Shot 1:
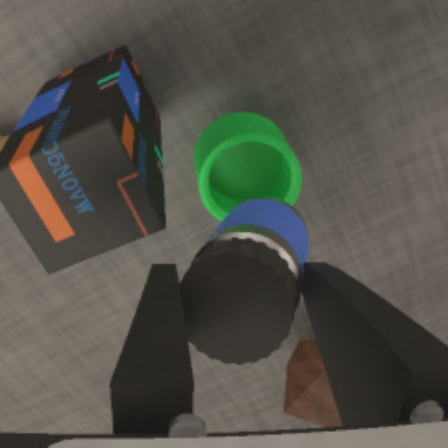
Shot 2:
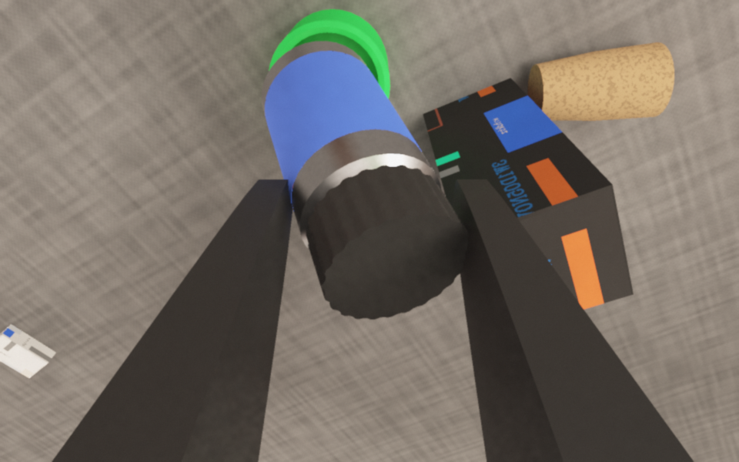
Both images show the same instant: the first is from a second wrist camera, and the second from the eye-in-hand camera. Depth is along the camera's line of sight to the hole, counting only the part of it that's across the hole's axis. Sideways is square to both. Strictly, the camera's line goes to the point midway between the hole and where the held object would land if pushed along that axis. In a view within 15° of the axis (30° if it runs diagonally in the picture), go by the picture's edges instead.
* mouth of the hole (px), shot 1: (250, 183)
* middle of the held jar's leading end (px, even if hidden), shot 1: (265, 237)
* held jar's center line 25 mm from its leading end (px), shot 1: (255, 261)
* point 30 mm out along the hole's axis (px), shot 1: (266, 225)
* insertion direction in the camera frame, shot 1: [-0.01, -0.59, 0.81]
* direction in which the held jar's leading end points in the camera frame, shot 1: [0.30, -0.35, 0.89]
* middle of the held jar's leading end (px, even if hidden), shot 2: (316, 92)
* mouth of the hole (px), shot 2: (329, 86)
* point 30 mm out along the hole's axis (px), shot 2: (320, 118)
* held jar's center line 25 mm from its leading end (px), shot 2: (343, 151)
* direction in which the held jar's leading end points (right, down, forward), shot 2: [-0.30, -0.69, 0.66]
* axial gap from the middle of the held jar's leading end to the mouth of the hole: 27.4 mm
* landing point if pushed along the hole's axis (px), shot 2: (325, 66)
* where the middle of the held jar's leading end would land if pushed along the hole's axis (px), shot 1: (251, 198)
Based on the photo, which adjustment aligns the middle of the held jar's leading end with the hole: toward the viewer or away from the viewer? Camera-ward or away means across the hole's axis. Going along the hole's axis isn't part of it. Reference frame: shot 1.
toward
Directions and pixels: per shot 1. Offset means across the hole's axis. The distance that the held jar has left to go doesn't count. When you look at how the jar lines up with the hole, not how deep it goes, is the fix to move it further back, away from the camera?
No
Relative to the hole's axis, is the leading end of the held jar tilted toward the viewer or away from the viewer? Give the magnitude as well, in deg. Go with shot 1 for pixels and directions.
20° away
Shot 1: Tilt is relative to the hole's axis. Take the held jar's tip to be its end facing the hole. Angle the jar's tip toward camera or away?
toward
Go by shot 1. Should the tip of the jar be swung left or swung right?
It should be swung left.
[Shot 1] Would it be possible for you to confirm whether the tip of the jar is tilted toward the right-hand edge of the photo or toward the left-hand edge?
It is tilted toward the right-hand edge.
